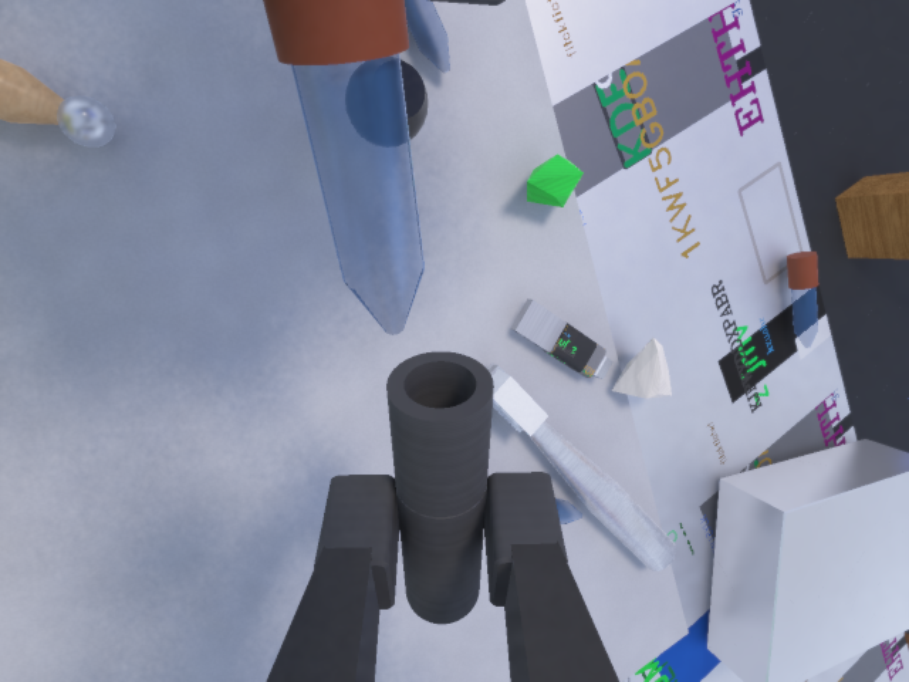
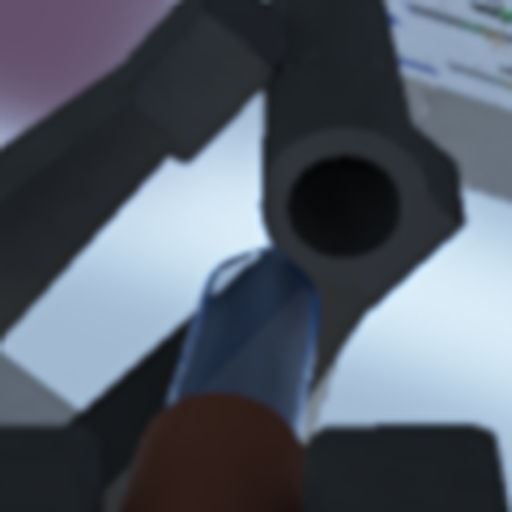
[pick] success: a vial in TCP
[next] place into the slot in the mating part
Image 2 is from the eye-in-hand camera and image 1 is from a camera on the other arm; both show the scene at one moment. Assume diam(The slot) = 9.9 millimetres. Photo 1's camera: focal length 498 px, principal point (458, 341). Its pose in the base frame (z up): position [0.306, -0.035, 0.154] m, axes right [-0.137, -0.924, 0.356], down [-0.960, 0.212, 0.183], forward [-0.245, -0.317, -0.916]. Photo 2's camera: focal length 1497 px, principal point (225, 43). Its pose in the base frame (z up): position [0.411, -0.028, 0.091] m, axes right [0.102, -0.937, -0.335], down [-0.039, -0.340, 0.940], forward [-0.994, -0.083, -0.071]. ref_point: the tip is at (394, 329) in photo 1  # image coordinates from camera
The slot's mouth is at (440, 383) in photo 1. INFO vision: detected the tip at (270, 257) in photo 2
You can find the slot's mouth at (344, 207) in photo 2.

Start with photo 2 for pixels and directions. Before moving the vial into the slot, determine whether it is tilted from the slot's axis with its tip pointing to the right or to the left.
right
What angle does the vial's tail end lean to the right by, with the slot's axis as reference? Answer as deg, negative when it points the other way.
-5
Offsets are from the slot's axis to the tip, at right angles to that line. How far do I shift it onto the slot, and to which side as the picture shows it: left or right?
6 mm to the right
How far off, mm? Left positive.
6 mm
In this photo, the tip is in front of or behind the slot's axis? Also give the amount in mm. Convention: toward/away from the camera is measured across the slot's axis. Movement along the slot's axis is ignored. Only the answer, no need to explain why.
in front, 1 mm
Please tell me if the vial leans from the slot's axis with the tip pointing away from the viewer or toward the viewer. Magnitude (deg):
away, 1°
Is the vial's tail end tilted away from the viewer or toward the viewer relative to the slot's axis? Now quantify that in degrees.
toward, 1°
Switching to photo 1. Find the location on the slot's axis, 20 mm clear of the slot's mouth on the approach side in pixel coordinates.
(438, 248)
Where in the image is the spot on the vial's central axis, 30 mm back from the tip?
(340, 31)
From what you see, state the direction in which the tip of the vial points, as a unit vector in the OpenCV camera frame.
[0.06, 0.78, 0.62]
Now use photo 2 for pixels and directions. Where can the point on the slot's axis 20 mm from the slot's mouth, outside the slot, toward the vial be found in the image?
(354, 324)
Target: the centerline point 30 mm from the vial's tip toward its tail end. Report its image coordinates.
(221, 482)
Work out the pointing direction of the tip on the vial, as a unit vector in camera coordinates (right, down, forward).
[0.13, -0.32, 0.94]
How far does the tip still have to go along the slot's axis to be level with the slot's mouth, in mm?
11 mm
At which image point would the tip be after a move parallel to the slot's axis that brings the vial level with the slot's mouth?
(271, 196)
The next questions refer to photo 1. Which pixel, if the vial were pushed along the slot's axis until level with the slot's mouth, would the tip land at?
(399, 400)
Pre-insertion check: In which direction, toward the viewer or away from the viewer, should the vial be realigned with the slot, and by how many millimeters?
Away from the viewer, 3 mm
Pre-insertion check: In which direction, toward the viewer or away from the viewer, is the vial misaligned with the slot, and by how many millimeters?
Toward the viewer, 3 mm
